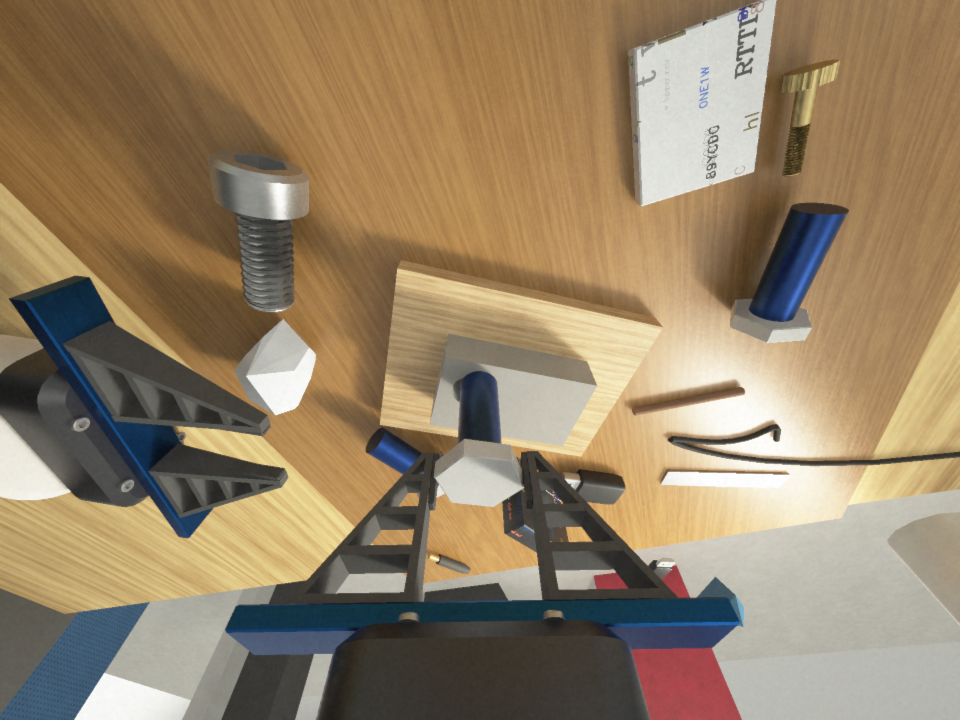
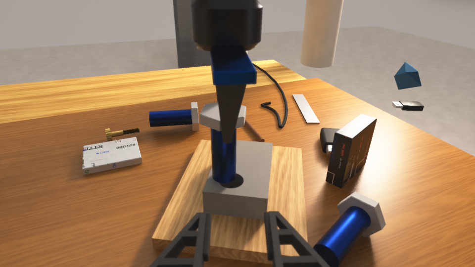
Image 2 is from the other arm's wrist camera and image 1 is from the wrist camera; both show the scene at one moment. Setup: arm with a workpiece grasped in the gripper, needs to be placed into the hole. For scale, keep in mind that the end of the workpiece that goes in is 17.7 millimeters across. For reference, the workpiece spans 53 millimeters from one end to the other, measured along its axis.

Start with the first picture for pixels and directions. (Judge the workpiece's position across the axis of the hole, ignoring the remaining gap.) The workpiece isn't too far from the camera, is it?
No, it isn't.

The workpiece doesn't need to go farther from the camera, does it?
Yes, it does.

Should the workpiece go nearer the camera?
No

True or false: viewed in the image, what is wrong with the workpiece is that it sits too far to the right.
True
